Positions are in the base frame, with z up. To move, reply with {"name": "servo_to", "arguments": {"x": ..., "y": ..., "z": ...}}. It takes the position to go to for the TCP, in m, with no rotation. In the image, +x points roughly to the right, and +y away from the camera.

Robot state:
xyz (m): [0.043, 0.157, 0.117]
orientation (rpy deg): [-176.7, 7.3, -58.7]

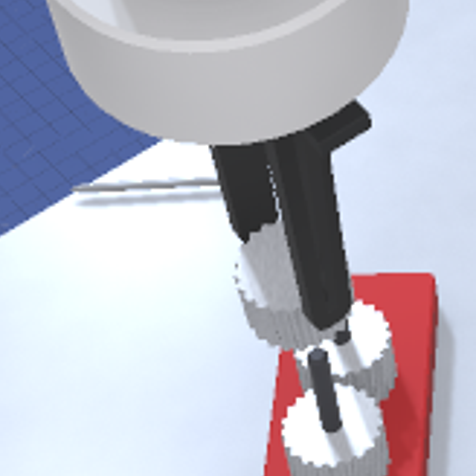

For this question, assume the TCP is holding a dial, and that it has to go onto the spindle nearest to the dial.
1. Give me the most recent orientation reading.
[-176.7, 7.3, -58.7]

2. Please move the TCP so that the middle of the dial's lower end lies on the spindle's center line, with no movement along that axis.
{"name": "servo_to", "arguments": {"x": 0.044, "y": 0.161, "z": 0.117}}
